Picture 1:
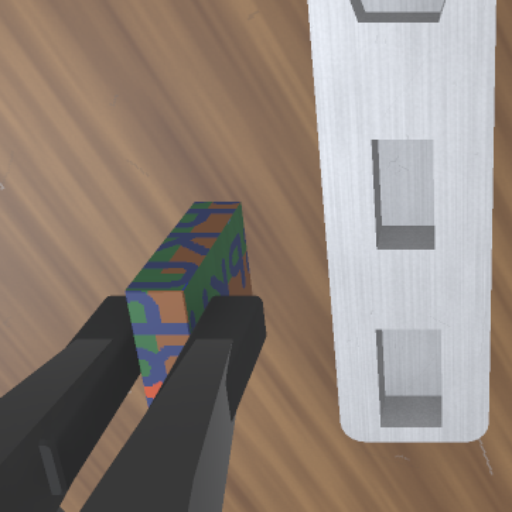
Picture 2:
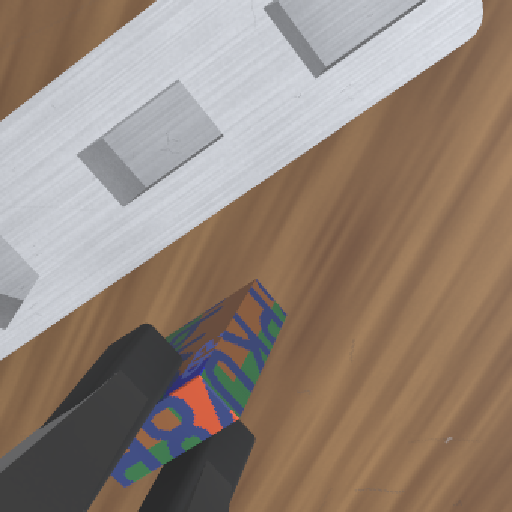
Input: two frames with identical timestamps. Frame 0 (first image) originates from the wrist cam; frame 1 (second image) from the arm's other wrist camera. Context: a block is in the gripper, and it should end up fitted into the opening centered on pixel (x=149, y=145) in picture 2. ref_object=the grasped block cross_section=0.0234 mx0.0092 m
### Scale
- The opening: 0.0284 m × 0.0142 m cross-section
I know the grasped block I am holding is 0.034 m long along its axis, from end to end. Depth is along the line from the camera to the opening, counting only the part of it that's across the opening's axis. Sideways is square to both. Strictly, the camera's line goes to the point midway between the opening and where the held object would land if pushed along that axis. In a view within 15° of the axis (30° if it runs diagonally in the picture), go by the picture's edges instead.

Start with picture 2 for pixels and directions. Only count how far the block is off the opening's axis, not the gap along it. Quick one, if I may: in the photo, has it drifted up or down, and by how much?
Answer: Down, 28 mm
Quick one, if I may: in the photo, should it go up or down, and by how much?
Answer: Up, 28 mm
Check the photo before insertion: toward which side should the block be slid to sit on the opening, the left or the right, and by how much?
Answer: The left, 20 mm
